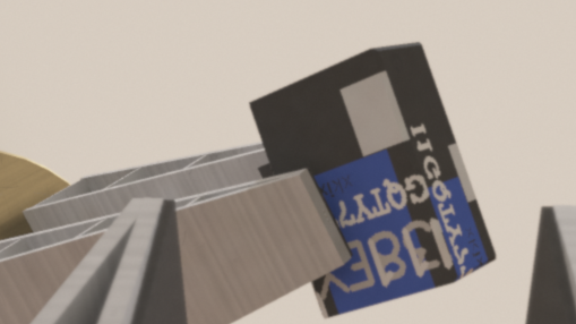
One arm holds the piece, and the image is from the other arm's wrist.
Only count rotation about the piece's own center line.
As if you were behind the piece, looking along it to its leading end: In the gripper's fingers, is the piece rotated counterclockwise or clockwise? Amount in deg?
Counterclockwise, 12°
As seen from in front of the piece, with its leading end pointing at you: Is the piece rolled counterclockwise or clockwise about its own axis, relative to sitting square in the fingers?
Clockwise
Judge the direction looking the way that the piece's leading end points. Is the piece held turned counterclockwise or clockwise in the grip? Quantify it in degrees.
Counterclockwise, 12°
